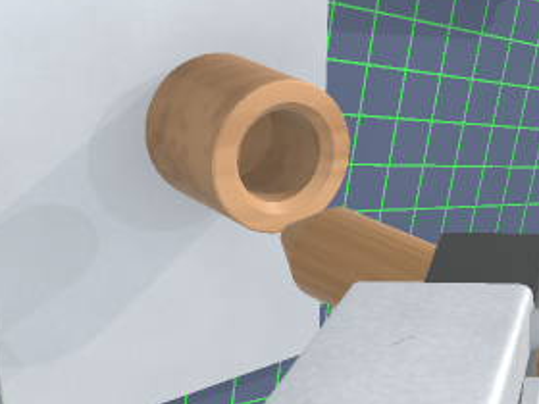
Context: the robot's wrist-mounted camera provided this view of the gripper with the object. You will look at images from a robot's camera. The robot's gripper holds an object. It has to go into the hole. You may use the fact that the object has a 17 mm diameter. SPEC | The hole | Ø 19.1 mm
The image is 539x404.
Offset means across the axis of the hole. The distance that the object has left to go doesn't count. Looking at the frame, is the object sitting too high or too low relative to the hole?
Too low
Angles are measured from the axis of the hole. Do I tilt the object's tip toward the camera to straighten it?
No.
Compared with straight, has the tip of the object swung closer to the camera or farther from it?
closer
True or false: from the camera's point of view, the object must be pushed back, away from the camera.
True
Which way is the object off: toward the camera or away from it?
Toward the camera, 5.0 mm.
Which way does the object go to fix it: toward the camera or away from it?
Away from the camera, 5.0 mm.
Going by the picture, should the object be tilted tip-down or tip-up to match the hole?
tip-up
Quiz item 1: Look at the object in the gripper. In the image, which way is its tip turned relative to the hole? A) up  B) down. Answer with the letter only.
B
